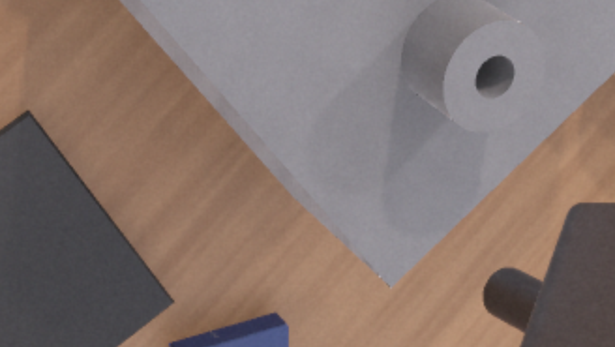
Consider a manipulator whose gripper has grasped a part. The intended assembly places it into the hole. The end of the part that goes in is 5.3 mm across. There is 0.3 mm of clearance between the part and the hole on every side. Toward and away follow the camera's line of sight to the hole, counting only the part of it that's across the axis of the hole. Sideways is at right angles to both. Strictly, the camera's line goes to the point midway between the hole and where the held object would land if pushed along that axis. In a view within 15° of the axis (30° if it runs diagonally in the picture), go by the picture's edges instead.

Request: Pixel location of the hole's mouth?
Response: [495, 77]
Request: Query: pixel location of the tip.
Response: [505, 292]
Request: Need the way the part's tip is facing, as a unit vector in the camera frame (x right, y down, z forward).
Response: [-0.54, -0.14, 0.83]
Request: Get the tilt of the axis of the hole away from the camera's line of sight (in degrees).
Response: 39 deg
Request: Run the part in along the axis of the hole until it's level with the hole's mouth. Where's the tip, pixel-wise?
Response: [305, 123]
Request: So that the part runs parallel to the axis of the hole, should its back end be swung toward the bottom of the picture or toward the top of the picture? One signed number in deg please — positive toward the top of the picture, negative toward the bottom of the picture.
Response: -8
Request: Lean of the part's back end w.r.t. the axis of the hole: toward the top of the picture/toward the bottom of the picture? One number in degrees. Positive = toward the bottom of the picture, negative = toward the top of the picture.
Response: -8
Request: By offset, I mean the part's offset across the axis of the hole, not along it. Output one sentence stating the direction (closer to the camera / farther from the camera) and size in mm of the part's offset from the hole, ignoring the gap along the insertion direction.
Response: The part is 19.2 mm closer to the camera.
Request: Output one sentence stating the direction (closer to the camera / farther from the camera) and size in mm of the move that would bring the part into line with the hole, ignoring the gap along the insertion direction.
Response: Move it 19.2 mm farther from the camera.
